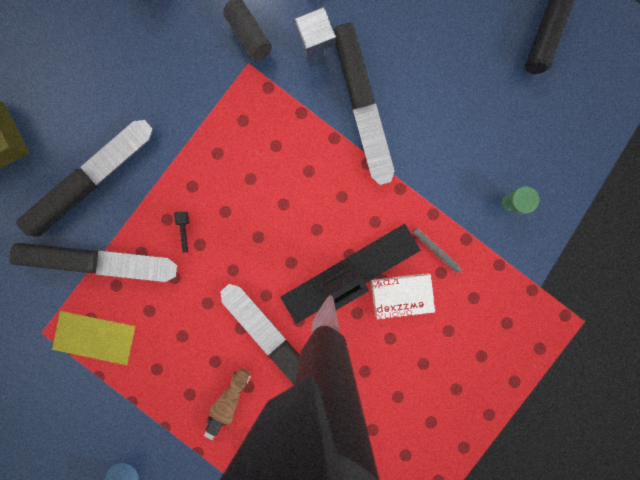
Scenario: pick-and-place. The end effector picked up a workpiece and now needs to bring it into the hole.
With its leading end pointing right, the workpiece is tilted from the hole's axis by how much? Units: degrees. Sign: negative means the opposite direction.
0.0
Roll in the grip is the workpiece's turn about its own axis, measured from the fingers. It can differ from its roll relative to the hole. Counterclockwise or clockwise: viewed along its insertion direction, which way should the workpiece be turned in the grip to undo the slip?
It should be turned clockwise in the grip.
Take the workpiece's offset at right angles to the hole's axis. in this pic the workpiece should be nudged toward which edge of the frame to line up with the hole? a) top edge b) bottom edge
a
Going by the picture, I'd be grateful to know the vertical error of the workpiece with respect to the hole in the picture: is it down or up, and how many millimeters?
Down, 5.7 mm
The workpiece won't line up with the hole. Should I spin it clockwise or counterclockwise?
Spin it 26.7° clockwise.
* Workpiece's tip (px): [322, 306]
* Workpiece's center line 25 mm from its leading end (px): [322, 317]
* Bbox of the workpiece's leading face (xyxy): [317, 299, 327, 313]
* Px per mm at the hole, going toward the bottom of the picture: 1.5
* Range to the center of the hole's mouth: 19.3 cm
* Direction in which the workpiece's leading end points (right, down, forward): [0.00, 0.00, 1.00]
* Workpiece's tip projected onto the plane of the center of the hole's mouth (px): [322, 303]
